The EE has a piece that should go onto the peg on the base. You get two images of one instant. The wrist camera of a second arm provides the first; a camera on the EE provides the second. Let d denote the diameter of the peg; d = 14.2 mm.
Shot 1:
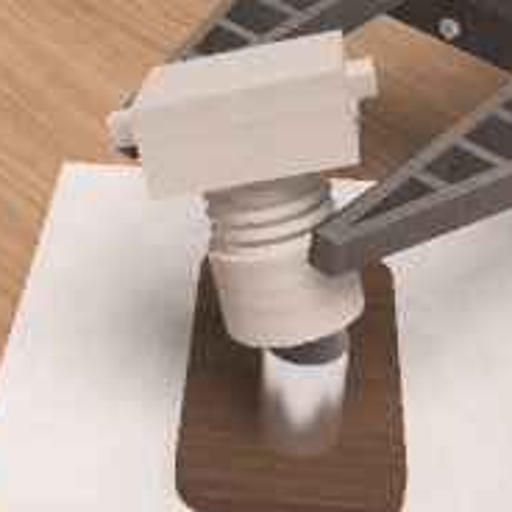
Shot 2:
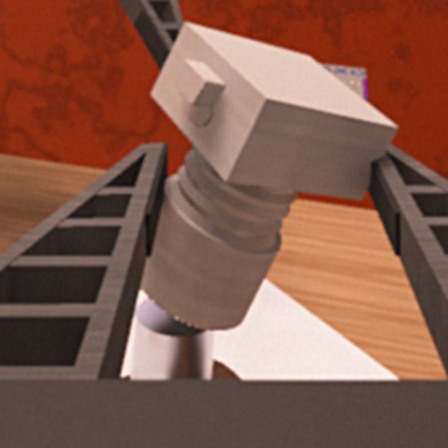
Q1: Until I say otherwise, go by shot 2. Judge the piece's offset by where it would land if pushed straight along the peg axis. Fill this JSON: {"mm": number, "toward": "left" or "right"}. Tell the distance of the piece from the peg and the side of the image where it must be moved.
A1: {"mm": 2, "toward": "left"}
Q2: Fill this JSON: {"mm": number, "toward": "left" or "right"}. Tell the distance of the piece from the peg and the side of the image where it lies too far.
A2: {"mm": 2, "toward": "right"}
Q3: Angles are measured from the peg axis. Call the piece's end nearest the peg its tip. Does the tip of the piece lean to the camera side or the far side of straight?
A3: It leans to the far side, by 3°.
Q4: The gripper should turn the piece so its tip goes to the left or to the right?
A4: So the tip goes to the right.
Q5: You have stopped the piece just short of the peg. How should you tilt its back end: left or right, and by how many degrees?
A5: Left, 21°
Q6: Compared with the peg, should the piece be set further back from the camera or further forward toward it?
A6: Further forward
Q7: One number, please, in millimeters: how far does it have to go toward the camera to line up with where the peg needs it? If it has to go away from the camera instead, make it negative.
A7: +1 mm
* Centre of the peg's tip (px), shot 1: (306, 337)
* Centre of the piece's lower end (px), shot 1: (295, 315)
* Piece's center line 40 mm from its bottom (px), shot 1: (242, 80)
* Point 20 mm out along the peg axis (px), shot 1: (314, 238)
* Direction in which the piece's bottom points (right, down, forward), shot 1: [0.23, 0.93, 0.28]
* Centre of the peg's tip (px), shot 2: (176, 313)
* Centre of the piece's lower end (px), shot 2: (187, 285)
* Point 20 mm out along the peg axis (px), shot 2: (184, 200)
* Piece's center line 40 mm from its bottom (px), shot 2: (285, 84)
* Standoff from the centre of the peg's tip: 5 mm
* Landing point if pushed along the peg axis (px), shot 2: (185, 310)
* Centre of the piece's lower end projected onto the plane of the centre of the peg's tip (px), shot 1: (293, 337)
